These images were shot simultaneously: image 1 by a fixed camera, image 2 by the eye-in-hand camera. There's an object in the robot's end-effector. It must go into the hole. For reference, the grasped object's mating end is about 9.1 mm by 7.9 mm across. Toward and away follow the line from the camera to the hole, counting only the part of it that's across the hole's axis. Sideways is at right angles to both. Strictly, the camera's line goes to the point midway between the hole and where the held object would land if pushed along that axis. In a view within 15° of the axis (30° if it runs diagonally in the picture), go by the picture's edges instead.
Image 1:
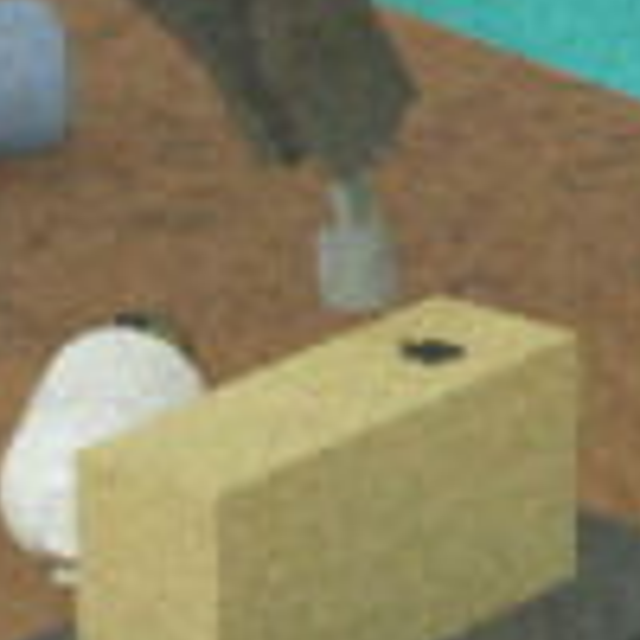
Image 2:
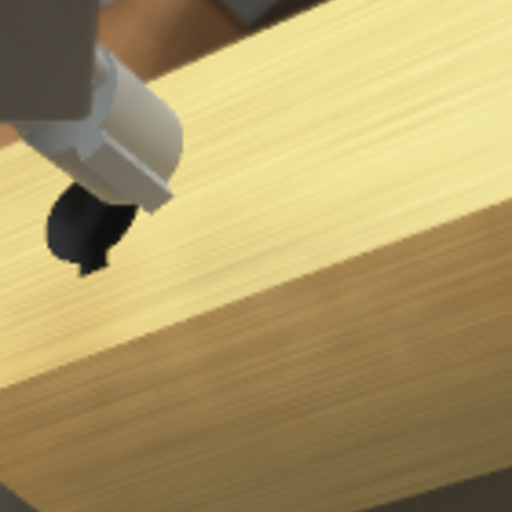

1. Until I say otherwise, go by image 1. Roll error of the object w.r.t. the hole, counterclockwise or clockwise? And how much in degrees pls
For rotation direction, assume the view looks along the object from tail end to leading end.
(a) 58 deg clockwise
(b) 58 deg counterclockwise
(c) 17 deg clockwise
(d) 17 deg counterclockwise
d
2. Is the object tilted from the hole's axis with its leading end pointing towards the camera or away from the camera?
Towards
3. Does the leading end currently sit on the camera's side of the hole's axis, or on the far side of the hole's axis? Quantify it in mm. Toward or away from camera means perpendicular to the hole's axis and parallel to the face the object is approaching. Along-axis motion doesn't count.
Camera's side, 3.8 mm
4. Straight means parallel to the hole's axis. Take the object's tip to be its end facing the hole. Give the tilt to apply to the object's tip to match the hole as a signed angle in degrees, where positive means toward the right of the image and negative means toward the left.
-8°
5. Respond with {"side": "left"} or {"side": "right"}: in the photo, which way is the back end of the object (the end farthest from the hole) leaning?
{"side": "left"}
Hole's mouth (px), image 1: [432, 351]
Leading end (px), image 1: [367, 302]
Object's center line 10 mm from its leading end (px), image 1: [356, 222]
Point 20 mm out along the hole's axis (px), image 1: [432, 196]
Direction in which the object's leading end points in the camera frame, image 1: [0.16, 0.91, 0.38]
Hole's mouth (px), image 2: [91, 214]
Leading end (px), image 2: [135, 154]
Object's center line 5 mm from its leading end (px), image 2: [99, 124]
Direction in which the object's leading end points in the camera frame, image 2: [0.56, 0.24, 0.79]
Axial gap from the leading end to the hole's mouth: 7.9 mm
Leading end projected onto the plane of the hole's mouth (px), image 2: [189, 214]
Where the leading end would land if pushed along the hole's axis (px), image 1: [368, 363]
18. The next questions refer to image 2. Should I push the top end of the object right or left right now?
Right
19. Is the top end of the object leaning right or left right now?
Left
